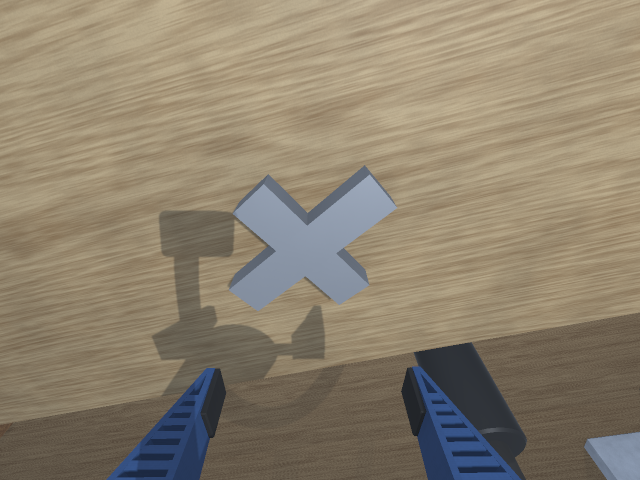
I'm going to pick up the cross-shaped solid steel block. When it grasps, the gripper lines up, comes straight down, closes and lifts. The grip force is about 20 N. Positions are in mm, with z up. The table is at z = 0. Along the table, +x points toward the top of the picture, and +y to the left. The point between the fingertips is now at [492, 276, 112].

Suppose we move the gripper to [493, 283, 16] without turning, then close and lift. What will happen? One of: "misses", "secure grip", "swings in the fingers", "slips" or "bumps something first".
secure grip

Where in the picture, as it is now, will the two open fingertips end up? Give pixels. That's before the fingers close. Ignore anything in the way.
[251, 252] and [358, 252]

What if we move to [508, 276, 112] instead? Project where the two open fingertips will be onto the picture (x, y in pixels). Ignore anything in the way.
[217, 356] and [409, 355]

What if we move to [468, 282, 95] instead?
[229, 380] and [376, 378]

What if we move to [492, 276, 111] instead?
[224, 377] and [402, 375]

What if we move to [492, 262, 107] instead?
[260, 368] and [433, 367]

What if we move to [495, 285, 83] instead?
[220, 324] and [371, 323]

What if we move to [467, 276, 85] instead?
[245, 362] and [383, 361]

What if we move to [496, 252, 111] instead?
[281, 372] and [461, 371]

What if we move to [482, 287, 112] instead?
[201, 395] and [374, 394]
